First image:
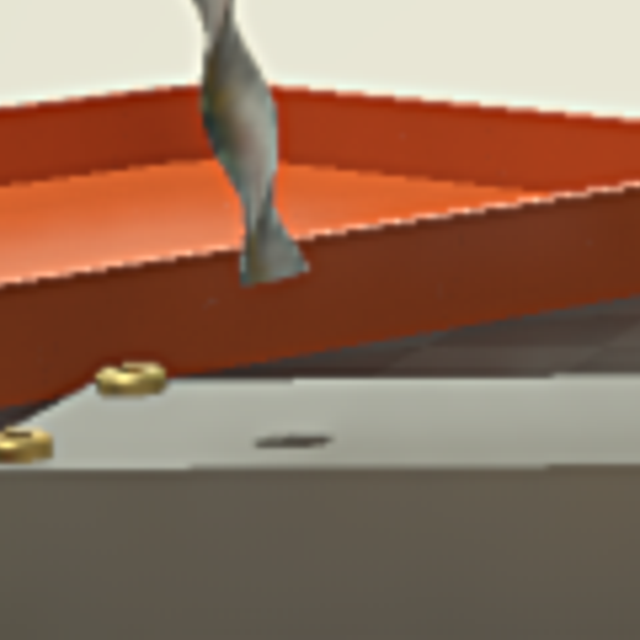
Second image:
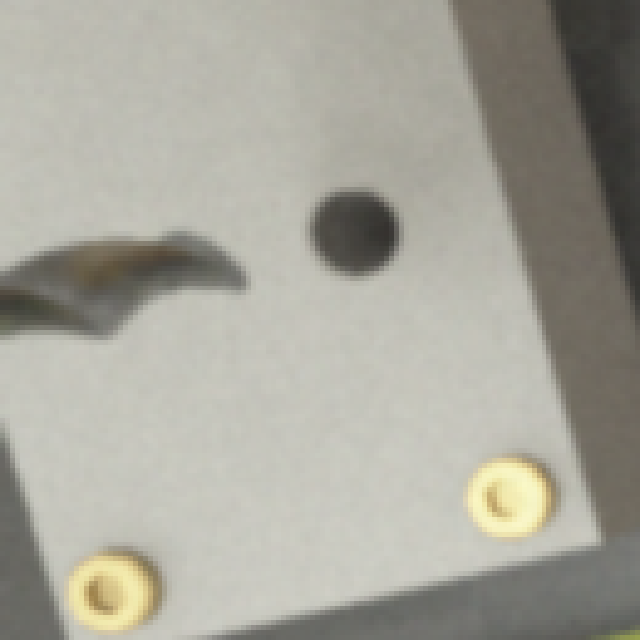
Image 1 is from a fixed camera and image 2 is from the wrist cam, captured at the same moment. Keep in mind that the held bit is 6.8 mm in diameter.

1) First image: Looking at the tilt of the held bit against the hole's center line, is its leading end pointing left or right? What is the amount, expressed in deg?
right, 8°
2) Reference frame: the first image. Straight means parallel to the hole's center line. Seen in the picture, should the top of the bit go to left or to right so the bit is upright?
right
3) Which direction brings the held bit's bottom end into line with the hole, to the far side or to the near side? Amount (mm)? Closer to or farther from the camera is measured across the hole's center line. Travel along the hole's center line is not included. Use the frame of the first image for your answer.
near side, 2.8 mm
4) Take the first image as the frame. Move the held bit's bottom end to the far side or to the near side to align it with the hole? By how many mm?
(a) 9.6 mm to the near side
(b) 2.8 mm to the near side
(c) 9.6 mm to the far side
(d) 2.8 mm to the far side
b
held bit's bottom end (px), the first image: [273, 277]
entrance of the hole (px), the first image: [294, 440]
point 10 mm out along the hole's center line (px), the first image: [286, 333]
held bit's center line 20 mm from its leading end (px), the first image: [227, 63]
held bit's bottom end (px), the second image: [207, 262]
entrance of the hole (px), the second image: [352, 231]
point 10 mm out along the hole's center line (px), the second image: [275, 233]
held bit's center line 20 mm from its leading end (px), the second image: [21, 309]
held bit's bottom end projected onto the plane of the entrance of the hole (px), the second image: [328, 257]
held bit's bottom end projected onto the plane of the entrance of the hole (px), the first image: [286, 435]
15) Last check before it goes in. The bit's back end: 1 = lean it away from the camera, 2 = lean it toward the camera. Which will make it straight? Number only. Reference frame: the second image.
1
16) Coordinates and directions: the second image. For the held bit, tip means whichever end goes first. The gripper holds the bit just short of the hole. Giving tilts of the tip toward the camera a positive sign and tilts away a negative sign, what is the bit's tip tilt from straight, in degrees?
-3°
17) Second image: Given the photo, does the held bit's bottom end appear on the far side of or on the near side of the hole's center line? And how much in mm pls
far side, 2.1 mm
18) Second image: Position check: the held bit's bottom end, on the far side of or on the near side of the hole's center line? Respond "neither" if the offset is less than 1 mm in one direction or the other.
far side
